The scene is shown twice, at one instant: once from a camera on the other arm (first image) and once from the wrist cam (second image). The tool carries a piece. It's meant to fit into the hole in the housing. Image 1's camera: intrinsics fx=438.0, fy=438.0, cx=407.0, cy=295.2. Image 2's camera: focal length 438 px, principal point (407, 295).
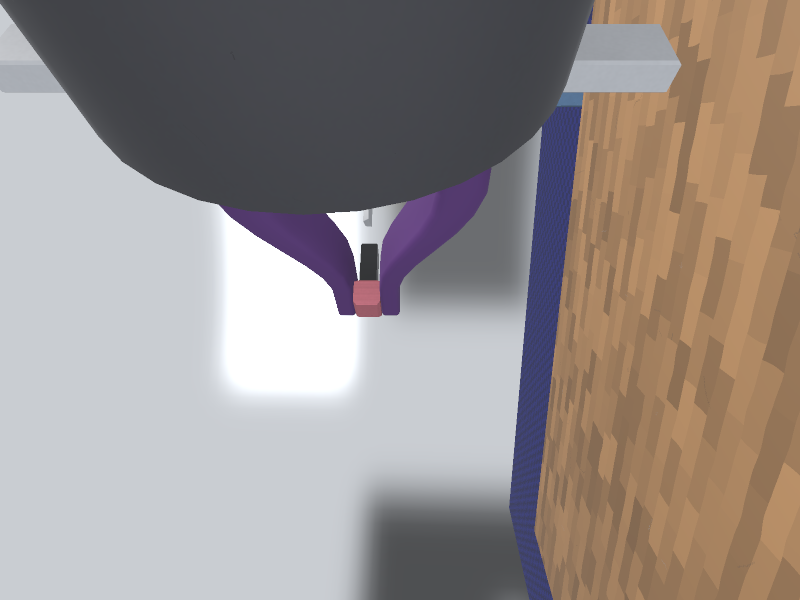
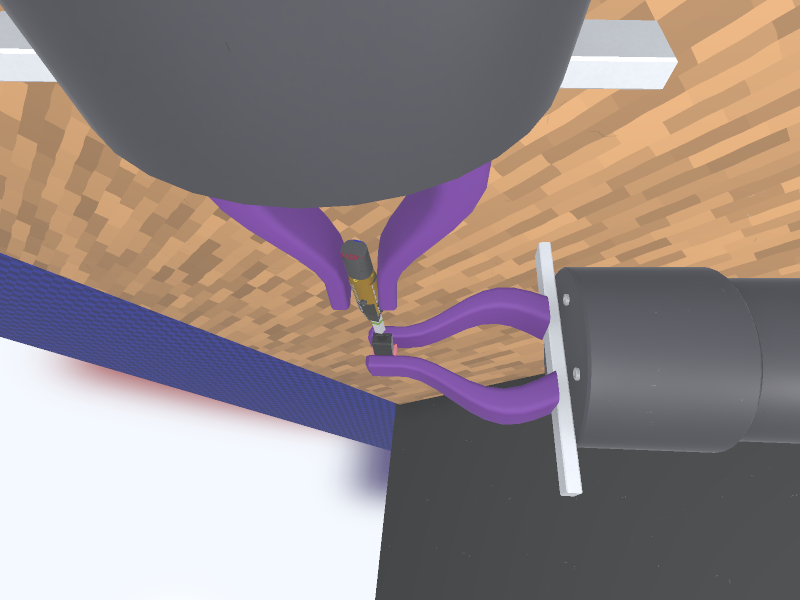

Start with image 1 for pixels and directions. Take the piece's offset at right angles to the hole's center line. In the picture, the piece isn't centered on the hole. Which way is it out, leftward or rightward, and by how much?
Leftward, 2 mm
